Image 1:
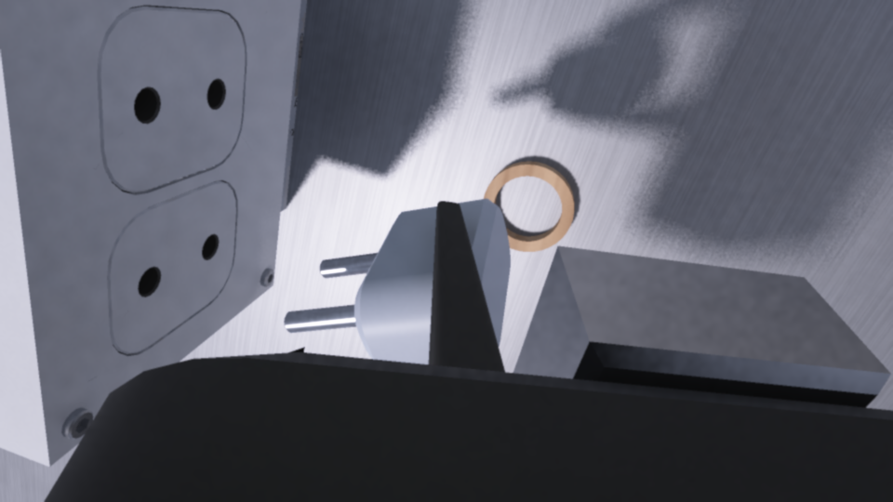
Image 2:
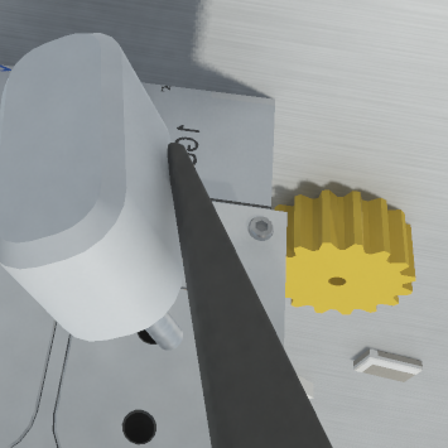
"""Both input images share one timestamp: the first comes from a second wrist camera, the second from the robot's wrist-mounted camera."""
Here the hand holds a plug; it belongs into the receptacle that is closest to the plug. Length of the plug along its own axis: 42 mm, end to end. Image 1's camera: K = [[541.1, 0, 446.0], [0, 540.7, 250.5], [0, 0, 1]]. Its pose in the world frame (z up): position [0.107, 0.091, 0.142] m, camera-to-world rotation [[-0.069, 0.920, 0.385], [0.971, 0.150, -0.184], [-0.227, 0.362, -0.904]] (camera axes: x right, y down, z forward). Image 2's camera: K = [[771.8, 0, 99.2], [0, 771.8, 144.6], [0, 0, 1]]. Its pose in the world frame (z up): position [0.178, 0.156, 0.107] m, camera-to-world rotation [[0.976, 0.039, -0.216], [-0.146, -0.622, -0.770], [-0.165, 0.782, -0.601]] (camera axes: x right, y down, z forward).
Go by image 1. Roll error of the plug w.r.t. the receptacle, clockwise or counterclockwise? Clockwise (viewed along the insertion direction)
Counterclockwise
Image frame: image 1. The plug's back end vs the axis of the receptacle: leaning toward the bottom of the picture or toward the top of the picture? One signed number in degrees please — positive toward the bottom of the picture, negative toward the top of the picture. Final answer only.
-21
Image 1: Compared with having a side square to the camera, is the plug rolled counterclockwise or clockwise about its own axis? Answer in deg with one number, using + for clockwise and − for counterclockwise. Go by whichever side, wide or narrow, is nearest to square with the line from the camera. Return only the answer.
-33
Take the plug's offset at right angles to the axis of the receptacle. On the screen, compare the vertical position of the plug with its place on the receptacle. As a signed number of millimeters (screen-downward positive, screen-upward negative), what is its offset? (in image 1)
-1.9 mm
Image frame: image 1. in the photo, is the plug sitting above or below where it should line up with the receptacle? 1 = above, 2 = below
1
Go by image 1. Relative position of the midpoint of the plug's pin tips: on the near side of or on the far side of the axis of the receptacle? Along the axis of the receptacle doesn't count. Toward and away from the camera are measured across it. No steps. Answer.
Far side
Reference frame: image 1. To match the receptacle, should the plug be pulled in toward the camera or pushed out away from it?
Pulled in
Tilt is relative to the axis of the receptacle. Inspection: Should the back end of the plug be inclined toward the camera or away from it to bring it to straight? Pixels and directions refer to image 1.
The back end should be inclined 14° away from the camera.
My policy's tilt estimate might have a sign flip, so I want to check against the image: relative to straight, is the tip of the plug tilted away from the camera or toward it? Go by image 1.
The tip is tilted away from the camera.
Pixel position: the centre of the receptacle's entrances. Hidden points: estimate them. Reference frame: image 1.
(182,263)
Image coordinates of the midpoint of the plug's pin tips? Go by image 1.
(307,294)
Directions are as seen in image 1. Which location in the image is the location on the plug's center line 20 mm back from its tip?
(393,284)
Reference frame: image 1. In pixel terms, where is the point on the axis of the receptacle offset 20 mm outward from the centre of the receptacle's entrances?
(269,291)
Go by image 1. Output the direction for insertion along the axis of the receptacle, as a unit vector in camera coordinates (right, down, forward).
[-0.95, -0.29, 0.12]
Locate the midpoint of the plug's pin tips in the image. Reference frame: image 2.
(167,286)
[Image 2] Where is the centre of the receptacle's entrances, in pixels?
(146,376)
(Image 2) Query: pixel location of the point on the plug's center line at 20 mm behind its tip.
(118,220)
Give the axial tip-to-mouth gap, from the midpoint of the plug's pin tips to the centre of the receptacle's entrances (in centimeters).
2.59
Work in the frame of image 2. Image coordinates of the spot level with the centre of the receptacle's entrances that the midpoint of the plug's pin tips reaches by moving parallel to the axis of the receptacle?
(157,349)
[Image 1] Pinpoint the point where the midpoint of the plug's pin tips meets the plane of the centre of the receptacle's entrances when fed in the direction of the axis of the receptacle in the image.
(199,259)
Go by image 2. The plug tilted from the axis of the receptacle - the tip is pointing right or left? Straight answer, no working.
Right
